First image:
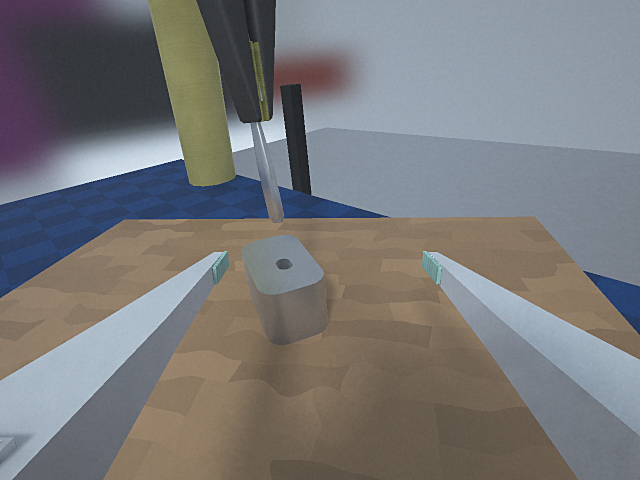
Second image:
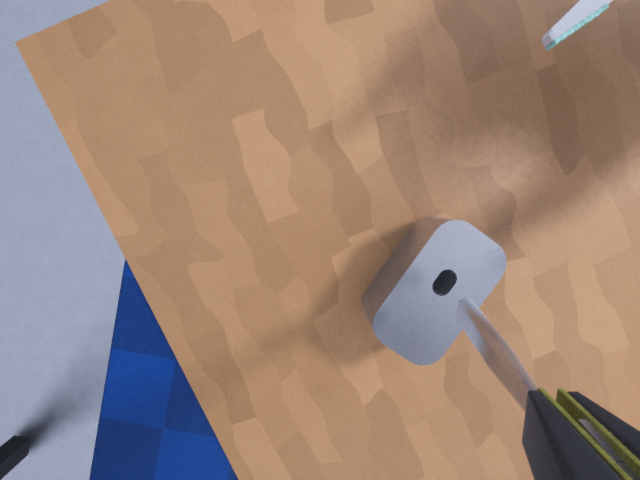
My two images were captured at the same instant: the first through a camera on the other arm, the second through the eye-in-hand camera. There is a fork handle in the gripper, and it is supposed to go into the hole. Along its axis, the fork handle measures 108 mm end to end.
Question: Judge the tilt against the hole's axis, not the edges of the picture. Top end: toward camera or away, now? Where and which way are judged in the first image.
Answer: away
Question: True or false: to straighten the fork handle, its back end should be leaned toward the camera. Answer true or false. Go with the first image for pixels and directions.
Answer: true
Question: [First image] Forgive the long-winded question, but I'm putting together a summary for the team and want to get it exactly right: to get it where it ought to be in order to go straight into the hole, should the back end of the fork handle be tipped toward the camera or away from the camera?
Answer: Toward
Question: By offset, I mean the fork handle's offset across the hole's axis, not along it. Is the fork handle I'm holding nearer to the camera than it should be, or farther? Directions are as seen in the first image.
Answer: It's farther than it should be.
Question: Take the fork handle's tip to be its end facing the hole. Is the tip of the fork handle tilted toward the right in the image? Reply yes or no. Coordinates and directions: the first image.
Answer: yes
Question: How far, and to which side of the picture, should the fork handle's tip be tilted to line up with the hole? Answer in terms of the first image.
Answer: 4.2° to the left
